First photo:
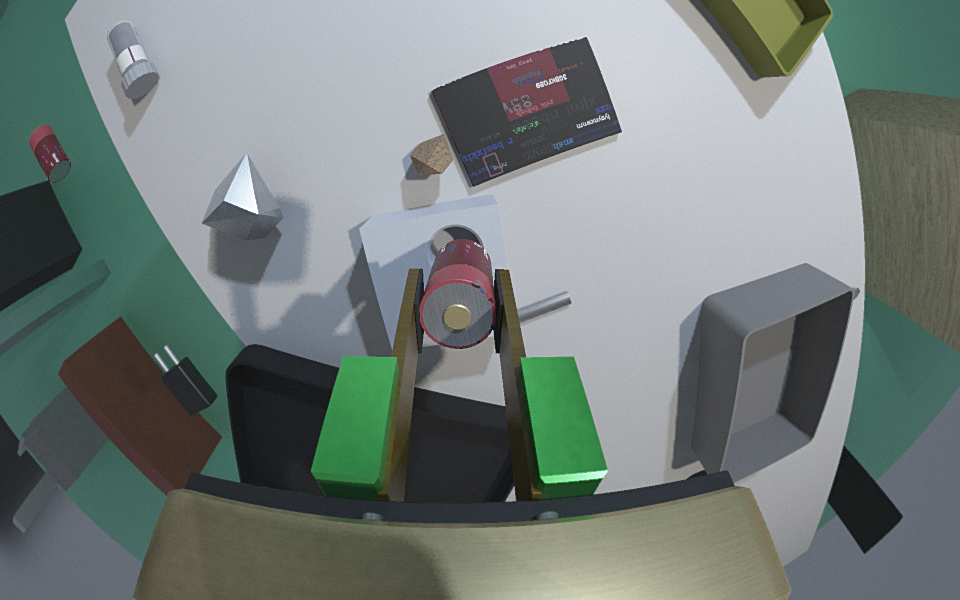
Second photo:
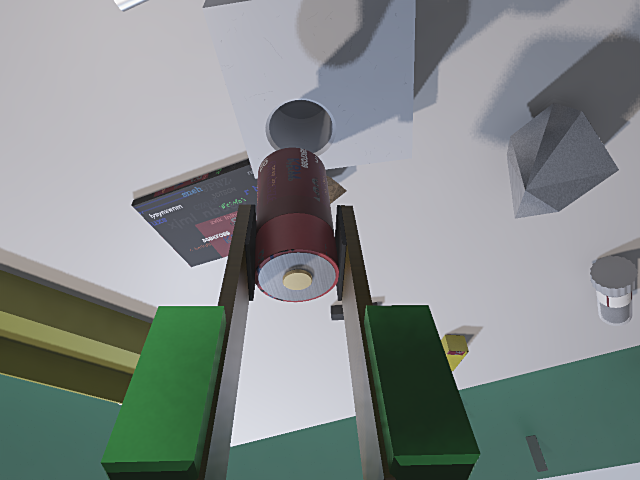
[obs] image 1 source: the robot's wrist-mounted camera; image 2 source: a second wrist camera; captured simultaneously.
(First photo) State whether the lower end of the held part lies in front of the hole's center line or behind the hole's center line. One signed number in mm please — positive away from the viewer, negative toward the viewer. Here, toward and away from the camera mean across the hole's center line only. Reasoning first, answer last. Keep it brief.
The first photo: leading end at (462,266), hole at (455,252)
The second photo: leading end at (292,175), hole at (301,130)
Let g be the gap along the axis, d the offset away from the first photo's camera, and s the offset to the right in the first photo
s ≈ 3.5 mm
In the first photo it looks 6.2 mm out along the axis: 0.29 g + 0.96 d - 0.03 s = 6.2
In the second photo it looks 16.5 mm out along the axis: 0.54 g - 0.84 d - 0.02 s = 16.5
Solving: g = 27.8 mm, d = -1.8 mm
Answer: -1.8
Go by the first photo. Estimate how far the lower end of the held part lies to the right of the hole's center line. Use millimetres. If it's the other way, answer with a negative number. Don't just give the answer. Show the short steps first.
Leading end at (462,266), hole at (455,252)
Gap along the axis ≈ 27.8 mm
Pushed straight in, it lands at (462,249)
Its miss has a component of 6.8 px to the right
Scale that way ≈ 1.93 px/mm
Offset = 6.8 / 1.93 = 3.5 mm
Answer: 3.5
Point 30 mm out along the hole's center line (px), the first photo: (454,272)
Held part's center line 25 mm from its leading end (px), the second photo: (294,221)
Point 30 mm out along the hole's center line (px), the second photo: (301,175)
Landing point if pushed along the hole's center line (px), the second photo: (292,134)
